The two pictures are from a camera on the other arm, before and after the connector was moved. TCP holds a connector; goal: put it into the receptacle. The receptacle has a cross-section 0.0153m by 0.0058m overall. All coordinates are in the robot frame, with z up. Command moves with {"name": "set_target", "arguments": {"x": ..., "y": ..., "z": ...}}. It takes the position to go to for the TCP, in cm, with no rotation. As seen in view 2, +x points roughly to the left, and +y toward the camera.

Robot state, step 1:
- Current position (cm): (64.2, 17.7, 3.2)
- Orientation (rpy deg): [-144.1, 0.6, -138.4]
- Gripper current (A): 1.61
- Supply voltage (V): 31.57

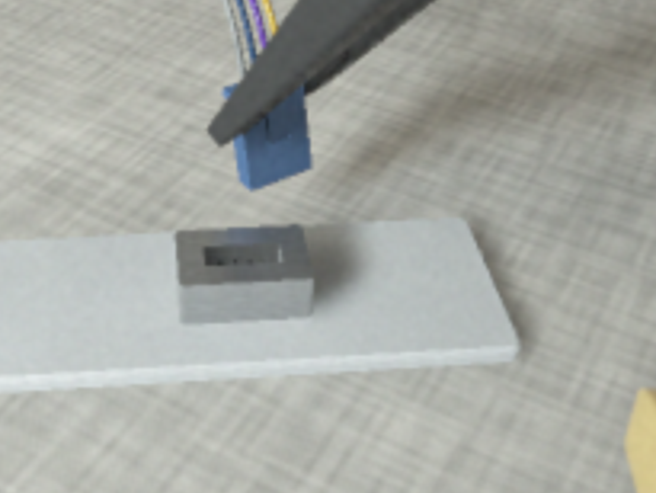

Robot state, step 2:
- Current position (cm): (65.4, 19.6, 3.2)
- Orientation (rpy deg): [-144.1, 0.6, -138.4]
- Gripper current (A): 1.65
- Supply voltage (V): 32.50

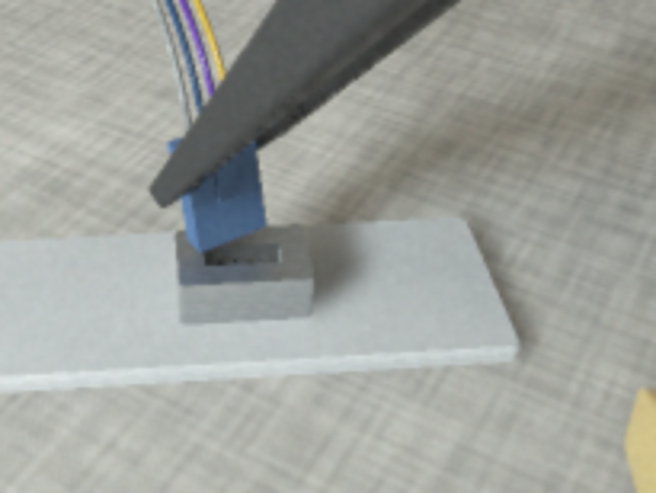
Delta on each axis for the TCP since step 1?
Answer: (1.2, 1.9, 0.0)
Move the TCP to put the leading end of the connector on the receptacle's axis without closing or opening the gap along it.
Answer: {"name": "set_target", "arguments": {"x": 65.1, "y": 19.9, "z": 3.2}}
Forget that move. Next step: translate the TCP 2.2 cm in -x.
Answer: {"name": "set_target", "arguments": {"x": 63.2, "y": 19.6, "z": 3.2}}
